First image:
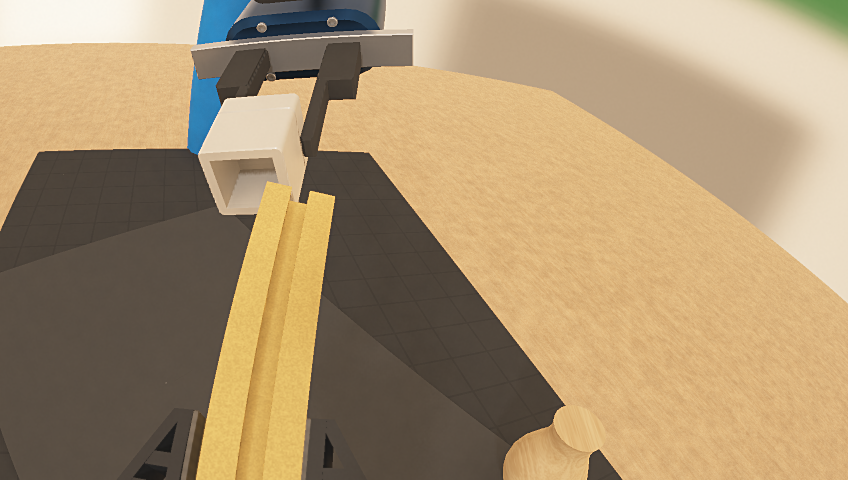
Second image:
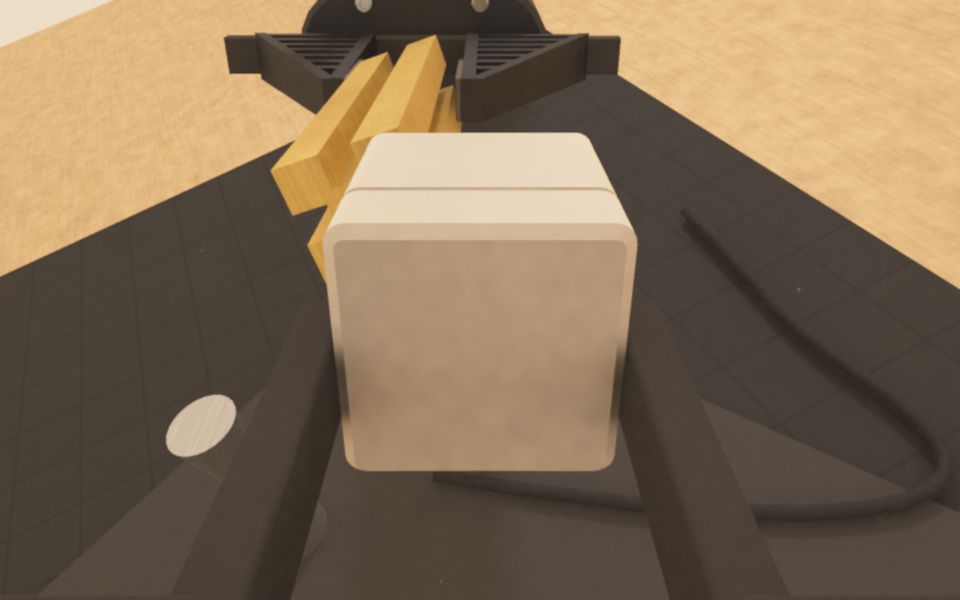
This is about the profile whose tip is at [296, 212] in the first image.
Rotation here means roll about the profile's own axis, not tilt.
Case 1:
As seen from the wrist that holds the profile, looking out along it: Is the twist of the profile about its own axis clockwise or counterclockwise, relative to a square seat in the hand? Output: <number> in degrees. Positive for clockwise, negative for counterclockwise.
+19
